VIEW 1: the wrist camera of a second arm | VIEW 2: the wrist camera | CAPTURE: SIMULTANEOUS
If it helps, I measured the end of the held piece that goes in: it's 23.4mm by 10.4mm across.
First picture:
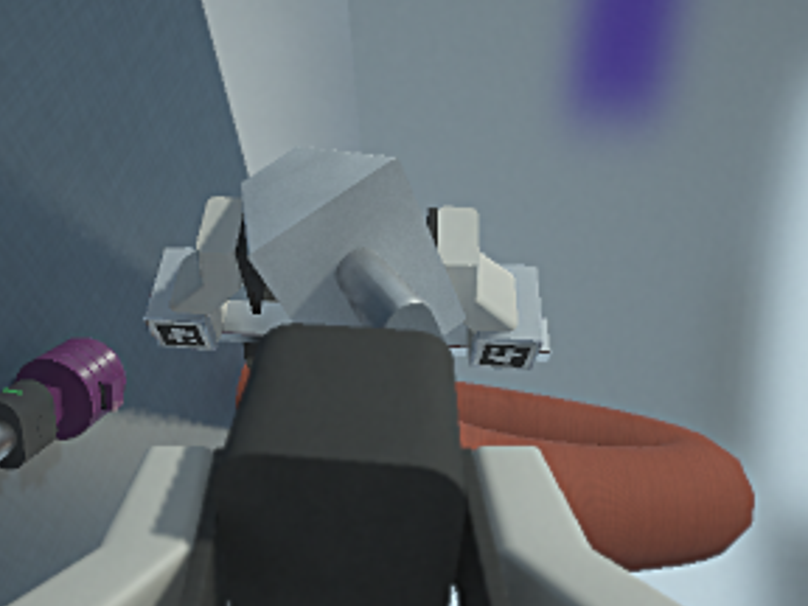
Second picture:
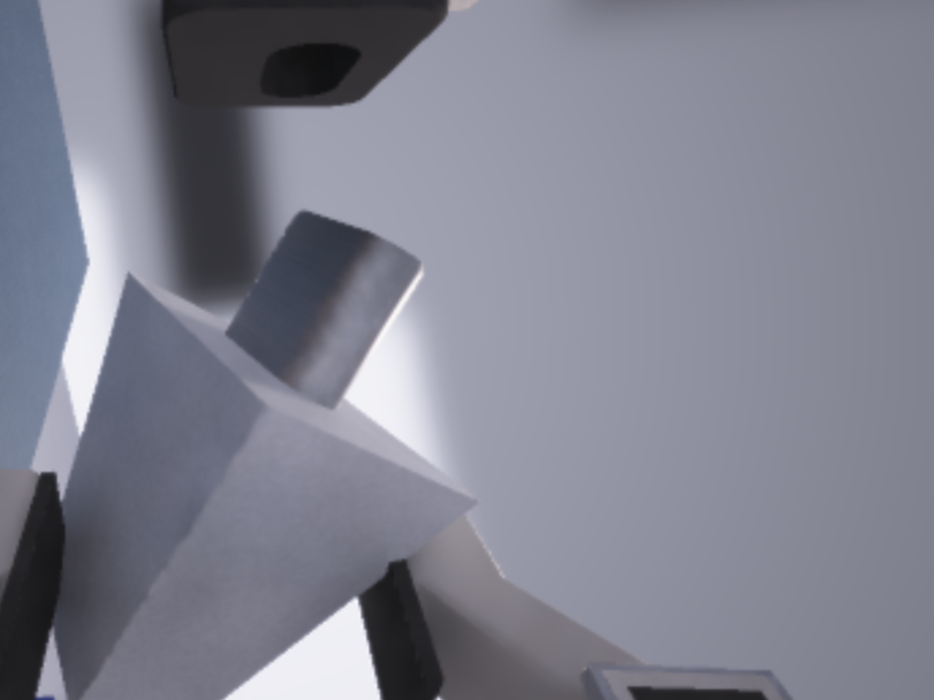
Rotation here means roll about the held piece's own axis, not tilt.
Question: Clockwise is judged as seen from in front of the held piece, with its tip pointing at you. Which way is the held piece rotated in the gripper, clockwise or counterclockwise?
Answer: Counterclockwise

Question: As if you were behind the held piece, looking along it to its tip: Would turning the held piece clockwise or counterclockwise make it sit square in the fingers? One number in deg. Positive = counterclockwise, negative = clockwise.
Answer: 26

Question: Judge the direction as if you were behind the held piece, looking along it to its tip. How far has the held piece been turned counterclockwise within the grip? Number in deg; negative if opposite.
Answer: -26
